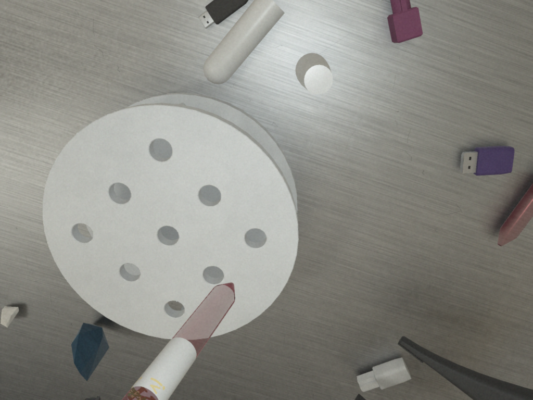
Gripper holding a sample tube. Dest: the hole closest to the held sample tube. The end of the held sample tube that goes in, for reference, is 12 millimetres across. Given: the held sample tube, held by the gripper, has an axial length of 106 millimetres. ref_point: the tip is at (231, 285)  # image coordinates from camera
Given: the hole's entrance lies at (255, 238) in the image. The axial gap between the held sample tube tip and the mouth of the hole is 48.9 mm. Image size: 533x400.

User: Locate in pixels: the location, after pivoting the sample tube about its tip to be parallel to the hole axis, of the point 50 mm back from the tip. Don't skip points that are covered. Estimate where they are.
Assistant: (214, 357)
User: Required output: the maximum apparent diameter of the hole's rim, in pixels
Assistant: 22 px
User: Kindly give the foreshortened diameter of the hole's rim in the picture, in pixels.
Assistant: 19 px
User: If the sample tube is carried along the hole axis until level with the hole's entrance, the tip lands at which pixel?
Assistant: (242, 240)
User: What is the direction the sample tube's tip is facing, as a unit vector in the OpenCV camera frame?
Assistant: [0.28, -0.29, 0.91]
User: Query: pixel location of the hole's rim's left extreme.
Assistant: (244, 236)
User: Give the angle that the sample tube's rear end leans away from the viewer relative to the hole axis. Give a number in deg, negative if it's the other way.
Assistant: -1
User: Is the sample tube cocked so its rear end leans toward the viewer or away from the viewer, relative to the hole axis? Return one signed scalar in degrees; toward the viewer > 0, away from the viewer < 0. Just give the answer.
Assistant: 1
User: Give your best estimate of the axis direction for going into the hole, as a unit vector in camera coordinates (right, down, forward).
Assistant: [0.05, -0.36, 0.93]
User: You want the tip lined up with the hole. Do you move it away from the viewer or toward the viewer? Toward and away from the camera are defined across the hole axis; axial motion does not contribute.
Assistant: Toward
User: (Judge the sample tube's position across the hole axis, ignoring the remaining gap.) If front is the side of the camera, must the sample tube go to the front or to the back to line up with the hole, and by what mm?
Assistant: To the front, 2.9 mm.
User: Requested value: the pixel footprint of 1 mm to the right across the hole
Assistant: 1.7
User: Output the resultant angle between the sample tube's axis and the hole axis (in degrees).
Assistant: 14°
